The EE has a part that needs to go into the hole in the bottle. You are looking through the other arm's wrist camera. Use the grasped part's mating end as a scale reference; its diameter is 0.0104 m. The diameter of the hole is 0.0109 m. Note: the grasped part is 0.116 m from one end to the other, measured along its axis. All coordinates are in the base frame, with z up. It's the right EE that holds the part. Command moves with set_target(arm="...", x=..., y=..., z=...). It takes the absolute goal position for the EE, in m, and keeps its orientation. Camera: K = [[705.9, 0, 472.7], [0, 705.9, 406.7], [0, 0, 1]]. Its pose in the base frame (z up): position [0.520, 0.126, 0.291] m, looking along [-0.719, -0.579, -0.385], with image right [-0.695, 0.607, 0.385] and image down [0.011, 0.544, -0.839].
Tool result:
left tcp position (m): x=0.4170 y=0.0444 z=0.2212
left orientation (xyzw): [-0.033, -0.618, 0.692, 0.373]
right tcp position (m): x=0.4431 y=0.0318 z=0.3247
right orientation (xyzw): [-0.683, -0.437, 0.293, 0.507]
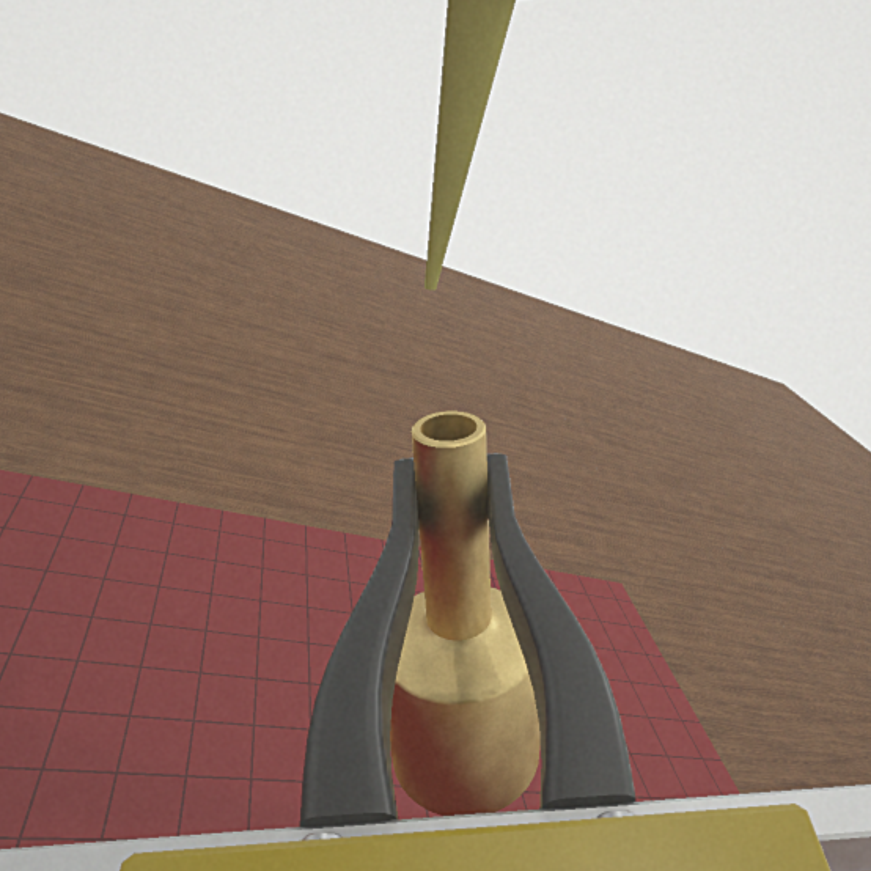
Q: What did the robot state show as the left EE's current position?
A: x=0.4170 y=0.0444 z=0.2212
